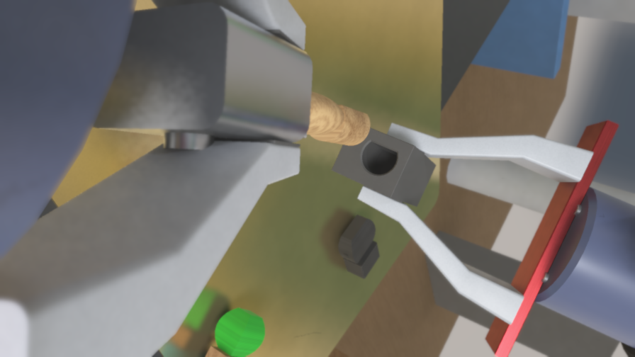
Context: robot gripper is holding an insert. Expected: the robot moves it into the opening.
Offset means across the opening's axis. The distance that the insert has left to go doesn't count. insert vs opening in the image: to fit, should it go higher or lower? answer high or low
low

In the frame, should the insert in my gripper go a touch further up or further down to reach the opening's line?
down

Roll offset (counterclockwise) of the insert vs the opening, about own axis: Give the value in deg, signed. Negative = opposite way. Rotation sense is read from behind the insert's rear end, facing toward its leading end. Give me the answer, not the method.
20

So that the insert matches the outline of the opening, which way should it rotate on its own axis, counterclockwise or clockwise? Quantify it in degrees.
clockwise, 20 degrees

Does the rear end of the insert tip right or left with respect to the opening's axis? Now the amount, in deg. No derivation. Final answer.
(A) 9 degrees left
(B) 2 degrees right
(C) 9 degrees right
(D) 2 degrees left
D

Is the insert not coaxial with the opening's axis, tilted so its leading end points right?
yes

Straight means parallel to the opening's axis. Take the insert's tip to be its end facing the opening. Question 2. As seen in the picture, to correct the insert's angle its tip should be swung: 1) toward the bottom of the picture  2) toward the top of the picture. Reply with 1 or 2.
1

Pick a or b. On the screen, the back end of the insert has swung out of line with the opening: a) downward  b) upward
a

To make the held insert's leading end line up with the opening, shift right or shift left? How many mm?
right, 0.7 mm
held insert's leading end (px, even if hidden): [351, 125]
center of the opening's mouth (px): [379, 156]
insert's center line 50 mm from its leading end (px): [290, 108]
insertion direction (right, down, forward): [0.38, 0.12, 0.92]
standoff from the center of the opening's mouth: 35.5 mm
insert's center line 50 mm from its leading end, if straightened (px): [296, 87]
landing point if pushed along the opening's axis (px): [377, 143]
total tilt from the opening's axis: 7 degrees
